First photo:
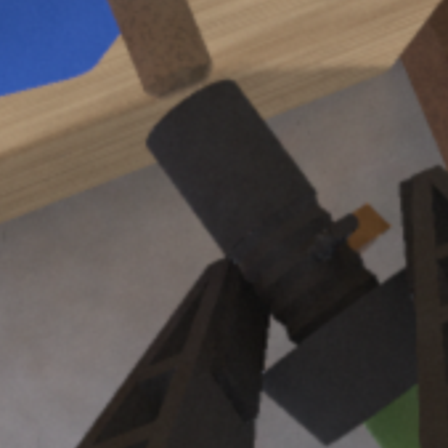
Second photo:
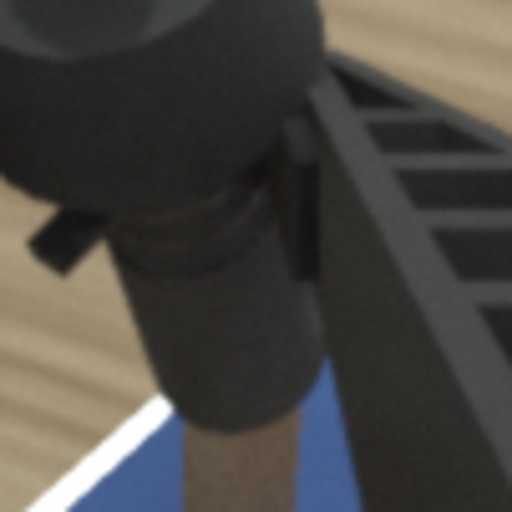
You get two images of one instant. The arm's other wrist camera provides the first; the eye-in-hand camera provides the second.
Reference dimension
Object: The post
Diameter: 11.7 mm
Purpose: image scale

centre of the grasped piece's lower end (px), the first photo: (190, 113)
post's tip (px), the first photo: (183, 88)
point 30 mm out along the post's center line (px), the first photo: (255, 265)
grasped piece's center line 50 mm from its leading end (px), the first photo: (386, 381)
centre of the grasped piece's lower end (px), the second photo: (240, 355)
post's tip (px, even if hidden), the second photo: (245, 352)
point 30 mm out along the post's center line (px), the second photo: (256, 123)
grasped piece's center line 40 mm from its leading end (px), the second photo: (139, 48)
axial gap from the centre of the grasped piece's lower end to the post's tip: 0.0050 m
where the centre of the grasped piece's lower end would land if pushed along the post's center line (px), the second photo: (238, 391)
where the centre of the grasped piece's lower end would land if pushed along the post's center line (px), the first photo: (178, 83)
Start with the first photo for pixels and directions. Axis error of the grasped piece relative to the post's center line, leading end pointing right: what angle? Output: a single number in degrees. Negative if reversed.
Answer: -13.6
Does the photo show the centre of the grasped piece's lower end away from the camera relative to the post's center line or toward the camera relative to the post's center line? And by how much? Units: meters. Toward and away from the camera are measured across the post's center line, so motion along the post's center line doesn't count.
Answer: toward, 0.0045 m
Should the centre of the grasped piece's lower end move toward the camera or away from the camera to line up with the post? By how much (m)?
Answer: away, 0.0045 m
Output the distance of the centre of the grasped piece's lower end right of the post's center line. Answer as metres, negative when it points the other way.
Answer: -0.0005
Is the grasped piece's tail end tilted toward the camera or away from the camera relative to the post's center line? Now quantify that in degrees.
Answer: toward, 5.4 degrees
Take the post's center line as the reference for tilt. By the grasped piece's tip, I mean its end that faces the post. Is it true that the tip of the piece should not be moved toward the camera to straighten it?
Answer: No
